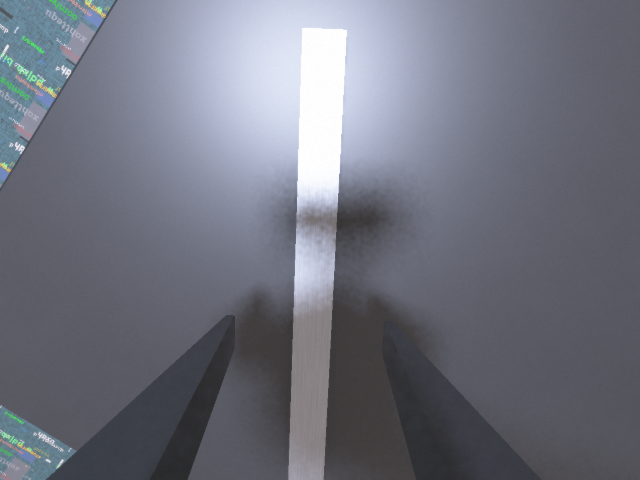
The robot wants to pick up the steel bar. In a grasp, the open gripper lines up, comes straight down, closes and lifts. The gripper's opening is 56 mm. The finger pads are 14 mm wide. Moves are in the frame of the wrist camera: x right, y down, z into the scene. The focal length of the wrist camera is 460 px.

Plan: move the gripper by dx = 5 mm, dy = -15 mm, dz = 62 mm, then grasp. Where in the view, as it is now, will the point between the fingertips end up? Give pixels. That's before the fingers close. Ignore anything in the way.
[320, 280]

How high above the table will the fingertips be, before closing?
18 mm

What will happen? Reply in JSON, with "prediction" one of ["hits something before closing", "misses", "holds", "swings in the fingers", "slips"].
{"prediction": "misses"}
